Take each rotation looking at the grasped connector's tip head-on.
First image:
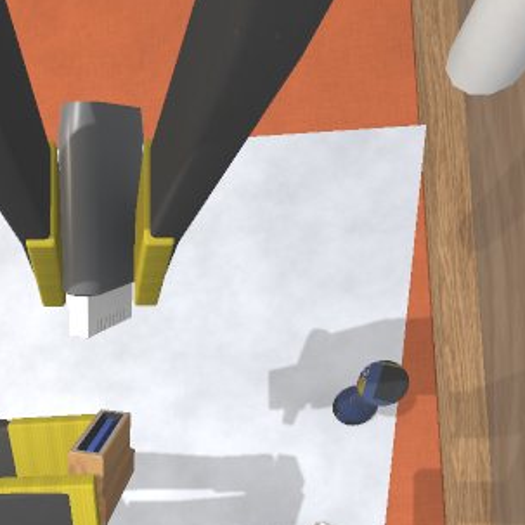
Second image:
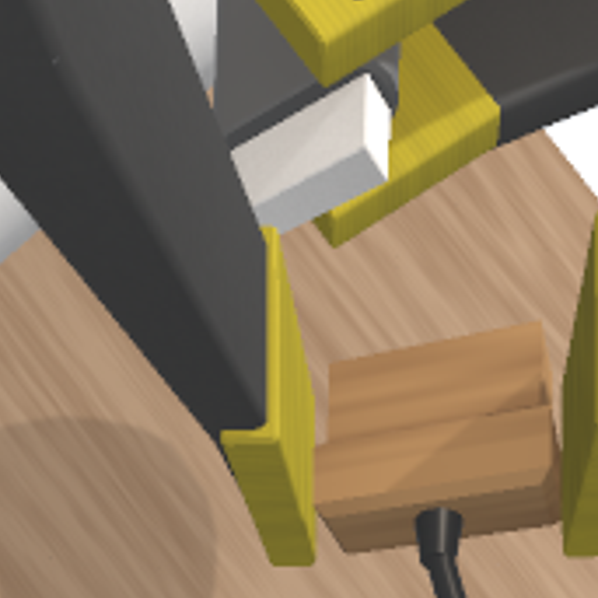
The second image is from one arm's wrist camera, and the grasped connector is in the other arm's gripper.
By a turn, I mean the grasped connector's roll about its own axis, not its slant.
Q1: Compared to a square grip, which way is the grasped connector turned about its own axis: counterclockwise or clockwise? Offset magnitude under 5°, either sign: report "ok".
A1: Counterclockwise
